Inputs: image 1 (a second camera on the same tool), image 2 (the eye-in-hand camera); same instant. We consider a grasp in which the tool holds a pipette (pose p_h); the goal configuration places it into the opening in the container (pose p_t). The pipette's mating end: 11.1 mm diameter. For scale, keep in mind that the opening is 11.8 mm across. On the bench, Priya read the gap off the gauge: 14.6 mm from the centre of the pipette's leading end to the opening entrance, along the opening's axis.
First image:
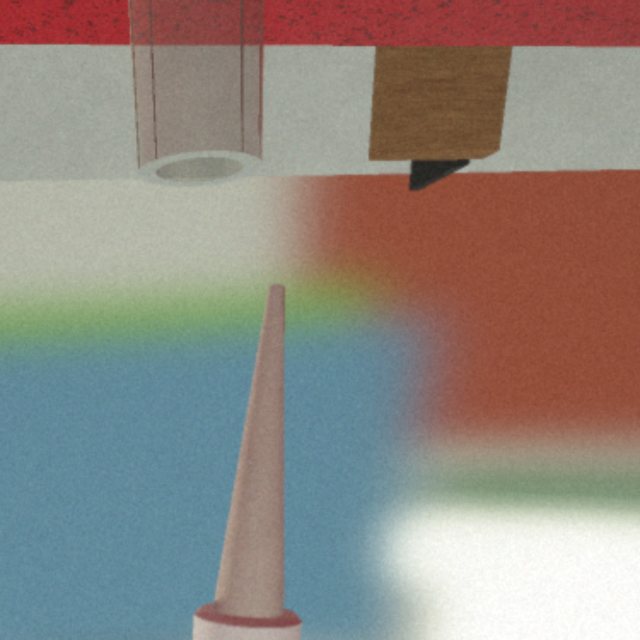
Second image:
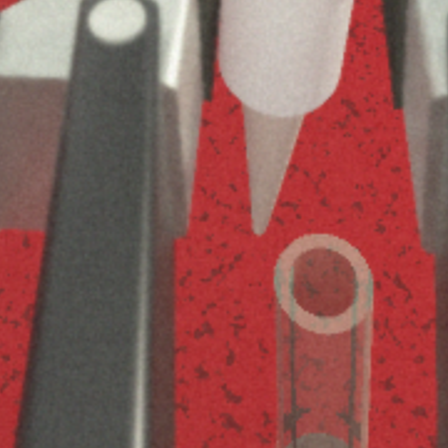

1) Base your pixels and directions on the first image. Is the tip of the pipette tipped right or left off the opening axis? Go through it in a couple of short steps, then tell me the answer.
Tip at (276, 286)
30 mm back along its center line: (257, 504)
If it were straight, that would be at (272, 501)
The difference has a component of 16.3 px left
At about 6.5 px/mm, that's 16.3 / 6.5 = 2.5 mm
Its back end leans asin(2.5 / 30) = 5° that way, so its tip points right
=> right
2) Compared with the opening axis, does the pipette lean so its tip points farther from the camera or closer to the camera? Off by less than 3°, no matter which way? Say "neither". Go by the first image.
farther
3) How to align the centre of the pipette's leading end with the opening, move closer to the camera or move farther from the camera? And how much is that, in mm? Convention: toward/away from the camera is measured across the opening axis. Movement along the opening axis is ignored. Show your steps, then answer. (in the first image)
The first image: tip at (276, 286), opening at (199, 170)
The second image: tip at (259, 227), opening at (323, 281)
Let g be the gap along the axis, d the offset away from the first image's camera, and s the offset to the right in the first image
s ≈ 10.6 mm
In the first image it looks 13.9 mm out along the axis: 0.97 g + 0.22 d - 0.01 s = 13.9
In the second image it looks 6.6 mm out along the axis: 0.54 g + 0.84 d - 0.04 s = 6.6
Solving: g = 14.7 mm, d = -1.1 mm
=> 1.1 mm farther
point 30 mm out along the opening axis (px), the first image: (204, 406)
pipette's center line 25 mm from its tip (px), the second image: (269, 145)
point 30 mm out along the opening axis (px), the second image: (324, 159)
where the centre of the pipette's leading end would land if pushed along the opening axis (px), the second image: (261, 284)
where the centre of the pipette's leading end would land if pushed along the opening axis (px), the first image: (279, 160)
